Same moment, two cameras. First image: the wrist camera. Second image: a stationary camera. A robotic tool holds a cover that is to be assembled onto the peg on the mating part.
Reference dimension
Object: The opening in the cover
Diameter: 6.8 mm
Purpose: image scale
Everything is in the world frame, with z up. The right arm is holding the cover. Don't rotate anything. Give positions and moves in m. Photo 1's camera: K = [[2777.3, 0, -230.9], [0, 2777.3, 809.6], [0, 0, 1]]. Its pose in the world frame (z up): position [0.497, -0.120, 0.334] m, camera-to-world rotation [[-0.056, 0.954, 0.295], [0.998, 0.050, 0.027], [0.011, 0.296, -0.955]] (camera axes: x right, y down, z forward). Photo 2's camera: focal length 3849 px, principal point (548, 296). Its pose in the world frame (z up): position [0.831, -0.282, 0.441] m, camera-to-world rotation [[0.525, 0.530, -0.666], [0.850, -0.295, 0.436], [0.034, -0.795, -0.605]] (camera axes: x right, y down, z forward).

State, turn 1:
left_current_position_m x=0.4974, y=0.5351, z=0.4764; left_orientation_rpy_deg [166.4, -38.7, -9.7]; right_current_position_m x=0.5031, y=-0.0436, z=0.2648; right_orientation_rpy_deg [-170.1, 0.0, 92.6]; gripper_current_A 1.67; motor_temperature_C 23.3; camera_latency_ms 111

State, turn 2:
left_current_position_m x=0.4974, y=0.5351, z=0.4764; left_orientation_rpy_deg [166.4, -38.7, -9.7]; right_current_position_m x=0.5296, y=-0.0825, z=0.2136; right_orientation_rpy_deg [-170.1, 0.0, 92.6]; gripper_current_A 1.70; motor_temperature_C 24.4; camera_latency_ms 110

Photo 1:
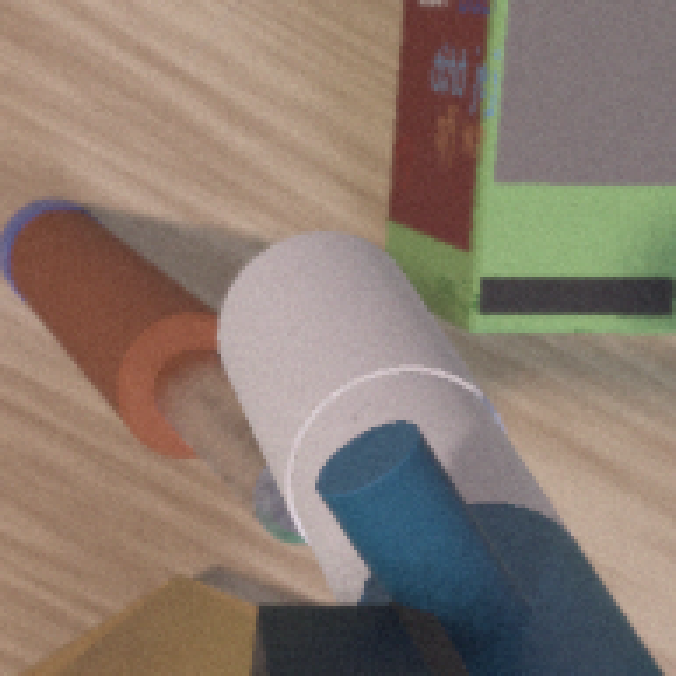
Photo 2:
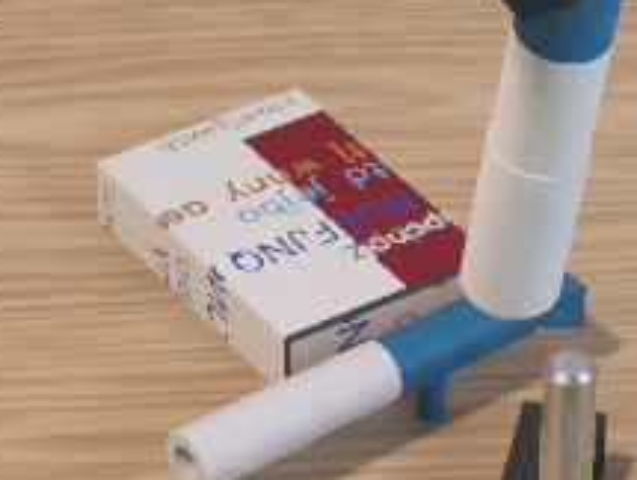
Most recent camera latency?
110 ms
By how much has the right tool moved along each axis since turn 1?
x=0.0265, y=-0.0389, z=-0.0512
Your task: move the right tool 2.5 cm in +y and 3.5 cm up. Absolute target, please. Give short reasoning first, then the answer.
Now at x=0.5296, y=-0.0825, z=0.2136
Move by x=0.0000, y=0.0250, z=0.0350
x: 0.5296 + 0.0000 = 0.5296
y: -0.0825 + 0.0250 = -0.0575
z: 0.2136 + 0.0350 = 0.2486
Final answer: x=0.5296, y=-0.0575, z=0.2486
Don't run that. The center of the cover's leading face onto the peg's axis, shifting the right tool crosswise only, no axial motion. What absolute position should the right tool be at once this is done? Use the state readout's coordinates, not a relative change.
x=0.5414, y=-0.0808, z=0.2136
